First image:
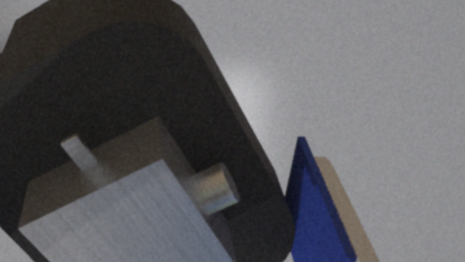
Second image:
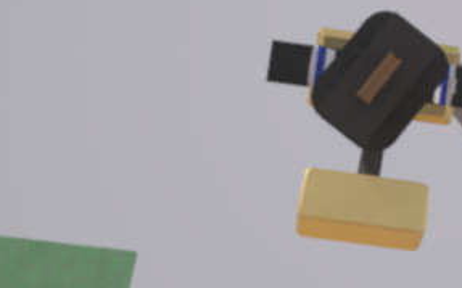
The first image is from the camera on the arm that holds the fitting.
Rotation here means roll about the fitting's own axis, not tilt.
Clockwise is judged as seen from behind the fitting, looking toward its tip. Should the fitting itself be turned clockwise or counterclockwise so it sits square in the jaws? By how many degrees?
Clockwise, 30 degrees
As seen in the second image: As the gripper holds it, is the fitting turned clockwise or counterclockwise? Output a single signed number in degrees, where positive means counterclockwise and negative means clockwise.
-30
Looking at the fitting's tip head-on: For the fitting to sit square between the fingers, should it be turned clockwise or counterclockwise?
Counterclockwise
